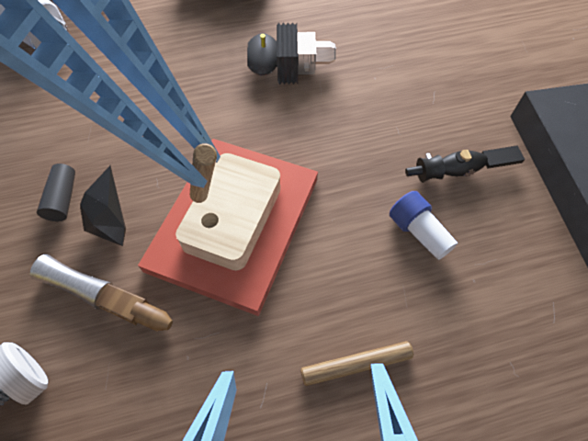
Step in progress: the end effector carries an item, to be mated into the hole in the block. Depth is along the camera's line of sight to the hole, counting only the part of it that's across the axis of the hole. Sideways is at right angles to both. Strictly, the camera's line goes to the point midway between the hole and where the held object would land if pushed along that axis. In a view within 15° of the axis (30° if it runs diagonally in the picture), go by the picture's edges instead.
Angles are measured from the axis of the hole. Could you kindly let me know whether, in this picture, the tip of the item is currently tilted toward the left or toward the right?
The tip is tilted toward the left.

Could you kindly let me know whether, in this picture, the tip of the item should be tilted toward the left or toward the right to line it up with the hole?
The tip should be tilted toward the right.

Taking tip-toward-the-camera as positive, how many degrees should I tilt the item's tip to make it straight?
20 degrees

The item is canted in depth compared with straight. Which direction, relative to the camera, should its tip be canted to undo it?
Toward the camera

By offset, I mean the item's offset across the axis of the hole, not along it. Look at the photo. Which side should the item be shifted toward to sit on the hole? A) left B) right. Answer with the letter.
B

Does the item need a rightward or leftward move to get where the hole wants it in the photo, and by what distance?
Rightward, 1.3 mm

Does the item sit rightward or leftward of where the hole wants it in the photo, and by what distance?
Leftward, 1.3 mm
